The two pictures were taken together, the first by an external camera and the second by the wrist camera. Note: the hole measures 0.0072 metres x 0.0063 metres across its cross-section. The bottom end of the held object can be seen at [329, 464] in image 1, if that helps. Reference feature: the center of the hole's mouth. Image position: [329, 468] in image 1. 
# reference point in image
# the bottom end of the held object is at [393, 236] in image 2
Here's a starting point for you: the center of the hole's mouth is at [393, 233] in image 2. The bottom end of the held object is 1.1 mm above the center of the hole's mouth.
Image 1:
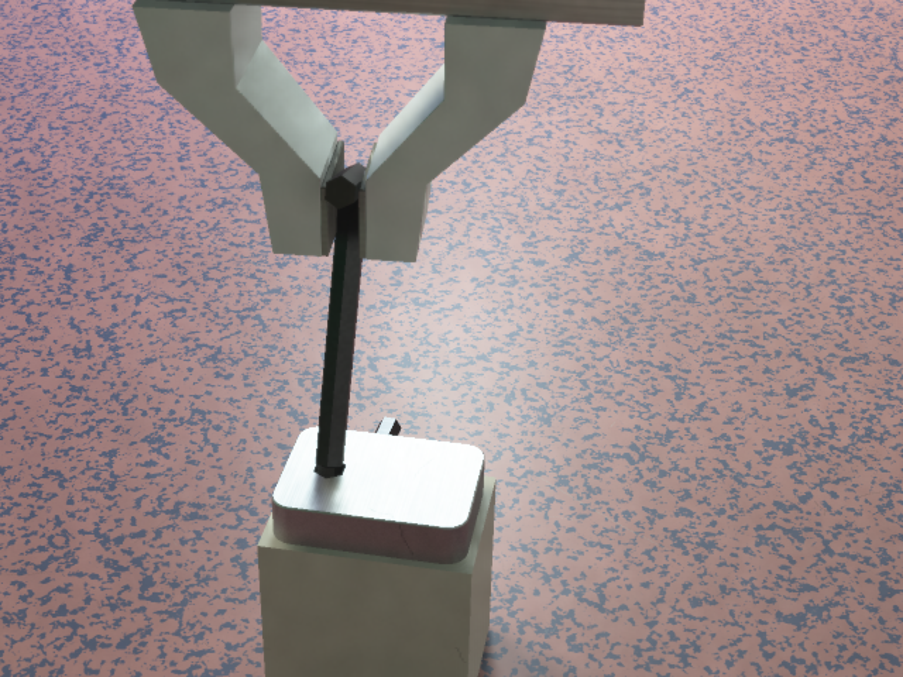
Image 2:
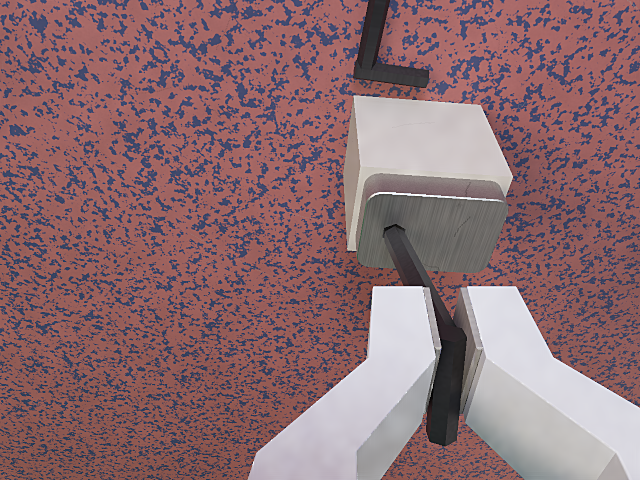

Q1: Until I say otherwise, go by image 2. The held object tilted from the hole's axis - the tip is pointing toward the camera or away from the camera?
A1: away
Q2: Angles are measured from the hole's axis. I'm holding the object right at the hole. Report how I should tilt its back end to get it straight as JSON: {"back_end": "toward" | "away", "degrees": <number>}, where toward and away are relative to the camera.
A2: {"back_end": "away", "degrees": 19}
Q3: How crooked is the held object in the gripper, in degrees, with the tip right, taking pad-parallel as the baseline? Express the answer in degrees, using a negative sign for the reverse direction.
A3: -3
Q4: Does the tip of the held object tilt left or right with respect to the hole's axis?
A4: left
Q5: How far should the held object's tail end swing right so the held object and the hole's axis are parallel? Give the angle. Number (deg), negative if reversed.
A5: -7
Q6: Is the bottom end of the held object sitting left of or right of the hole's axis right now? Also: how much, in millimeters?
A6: left, 0.1 mm
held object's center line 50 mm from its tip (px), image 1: [350, 227]
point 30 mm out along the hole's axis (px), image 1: [326, 346]
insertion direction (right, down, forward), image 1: [-0.02, 0.84, 0.54]
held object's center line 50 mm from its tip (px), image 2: [436, 322]
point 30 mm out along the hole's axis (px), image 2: [405, 311]
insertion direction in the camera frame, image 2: [0.00, -0.66, 0.75]
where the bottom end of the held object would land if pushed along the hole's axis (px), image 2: [393, 233]
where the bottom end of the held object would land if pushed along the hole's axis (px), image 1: [329, 468]
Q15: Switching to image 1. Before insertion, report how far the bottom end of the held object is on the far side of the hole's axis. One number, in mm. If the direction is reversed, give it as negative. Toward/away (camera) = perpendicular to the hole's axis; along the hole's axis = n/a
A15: -0.1
